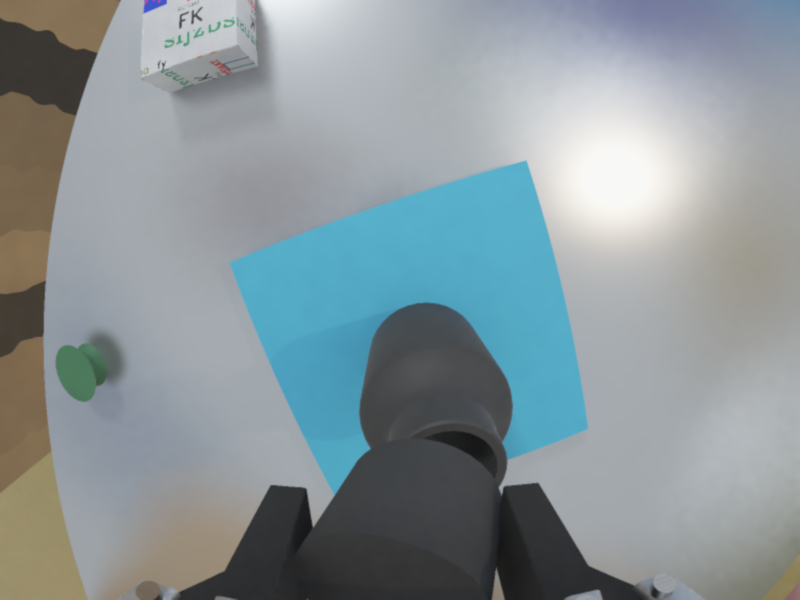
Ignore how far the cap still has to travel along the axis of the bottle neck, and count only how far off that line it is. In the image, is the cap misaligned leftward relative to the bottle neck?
Yes
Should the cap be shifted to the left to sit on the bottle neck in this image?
No
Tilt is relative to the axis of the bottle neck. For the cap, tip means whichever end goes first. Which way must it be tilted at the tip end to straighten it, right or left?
left
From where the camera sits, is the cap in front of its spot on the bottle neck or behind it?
in front
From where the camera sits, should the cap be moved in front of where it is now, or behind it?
behind
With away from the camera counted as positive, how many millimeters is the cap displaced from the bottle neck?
-3.4 mm
